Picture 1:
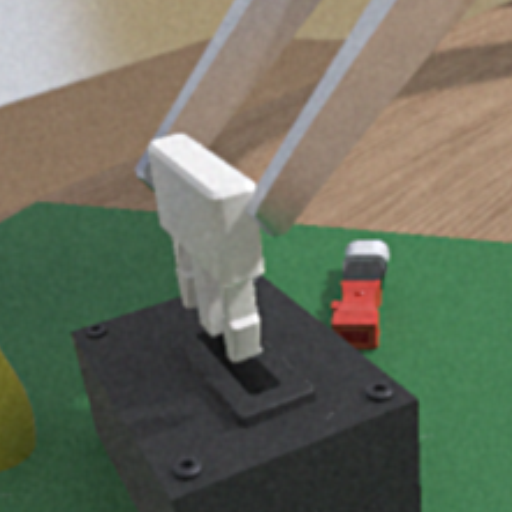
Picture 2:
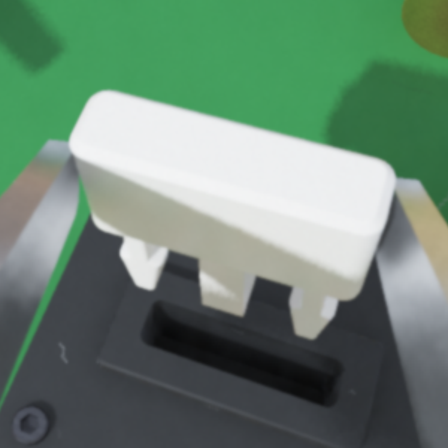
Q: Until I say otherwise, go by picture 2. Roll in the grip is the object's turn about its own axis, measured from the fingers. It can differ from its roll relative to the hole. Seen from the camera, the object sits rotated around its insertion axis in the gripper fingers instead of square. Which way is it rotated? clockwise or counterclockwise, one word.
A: clockwise
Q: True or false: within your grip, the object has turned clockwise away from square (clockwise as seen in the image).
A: True
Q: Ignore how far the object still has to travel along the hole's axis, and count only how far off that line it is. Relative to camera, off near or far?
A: Far
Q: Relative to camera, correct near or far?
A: Near
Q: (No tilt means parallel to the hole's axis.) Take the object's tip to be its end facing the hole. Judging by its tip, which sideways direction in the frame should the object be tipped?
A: Left
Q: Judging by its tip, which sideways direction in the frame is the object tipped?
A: Right
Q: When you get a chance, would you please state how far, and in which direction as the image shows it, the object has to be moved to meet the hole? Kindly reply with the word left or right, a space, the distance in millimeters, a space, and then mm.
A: right 3.4 mm
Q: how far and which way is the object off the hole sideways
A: 3.4 mm left
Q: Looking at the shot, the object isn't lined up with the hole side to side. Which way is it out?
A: Left
